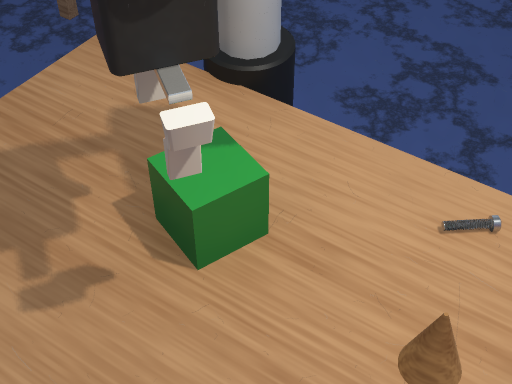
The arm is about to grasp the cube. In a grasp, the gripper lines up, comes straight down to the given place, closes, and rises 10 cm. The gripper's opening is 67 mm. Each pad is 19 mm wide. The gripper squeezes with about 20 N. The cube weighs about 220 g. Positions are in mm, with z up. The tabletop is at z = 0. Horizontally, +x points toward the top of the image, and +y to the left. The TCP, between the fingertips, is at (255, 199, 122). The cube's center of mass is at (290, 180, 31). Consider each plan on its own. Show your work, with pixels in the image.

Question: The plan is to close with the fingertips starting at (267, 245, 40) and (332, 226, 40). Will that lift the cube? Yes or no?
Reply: Open fingertips: (115, 211) and (151, 149)
Their height above the table: 40 mm
Way in: clear.
Between the pads: nothing. They close 3 mm to the side of it.
Answer: No

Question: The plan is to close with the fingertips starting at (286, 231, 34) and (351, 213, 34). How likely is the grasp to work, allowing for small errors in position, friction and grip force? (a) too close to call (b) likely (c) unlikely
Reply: Open fingertips: (138, 197) and (171, 139)
Their height above the table: 34 mm
Way in: clear.
The fingers overlap it by 28 mm from their tips.
They only catch its edge, so the first finger pushes it aside.
Answer: c

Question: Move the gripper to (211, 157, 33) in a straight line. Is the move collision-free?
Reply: Path of the gripper's tip: (167, 132) to (239, 280)
Height above the table: 122 mm to 33 mm
After 73 mm, a finger hits the cube at (215, 195).
Answer: No
